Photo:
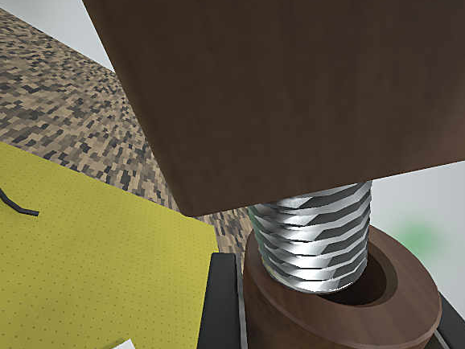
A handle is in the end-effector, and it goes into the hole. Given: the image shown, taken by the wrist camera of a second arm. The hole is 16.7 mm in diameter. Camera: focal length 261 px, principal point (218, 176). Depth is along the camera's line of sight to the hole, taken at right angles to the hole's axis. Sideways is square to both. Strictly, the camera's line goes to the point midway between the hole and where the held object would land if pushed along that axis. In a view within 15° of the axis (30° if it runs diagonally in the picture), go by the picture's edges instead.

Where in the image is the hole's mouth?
(333, 257)

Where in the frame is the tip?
(311, 250)

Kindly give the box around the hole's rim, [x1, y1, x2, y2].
[284, 226, 388, 299]

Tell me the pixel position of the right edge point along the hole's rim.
(389, 276)

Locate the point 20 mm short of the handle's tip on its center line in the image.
(298, 140)

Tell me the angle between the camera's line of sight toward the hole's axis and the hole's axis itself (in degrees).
51

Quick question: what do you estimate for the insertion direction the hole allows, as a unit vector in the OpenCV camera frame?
[-0.03, 0.89, 0.46]

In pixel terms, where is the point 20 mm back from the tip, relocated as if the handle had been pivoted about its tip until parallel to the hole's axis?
(341, 127)

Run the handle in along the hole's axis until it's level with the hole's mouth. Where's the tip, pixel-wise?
(307, 265)

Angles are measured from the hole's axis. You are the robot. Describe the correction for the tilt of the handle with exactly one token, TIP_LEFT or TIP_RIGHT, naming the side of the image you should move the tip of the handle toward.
TIP_LEFT

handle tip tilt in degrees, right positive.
11

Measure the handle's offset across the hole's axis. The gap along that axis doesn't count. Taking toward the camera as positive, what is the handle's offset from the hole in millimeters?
4.3 mm

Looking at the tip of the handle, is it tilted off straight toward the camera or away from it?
Away

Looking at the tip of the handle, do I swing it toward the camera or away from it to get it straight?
Toward
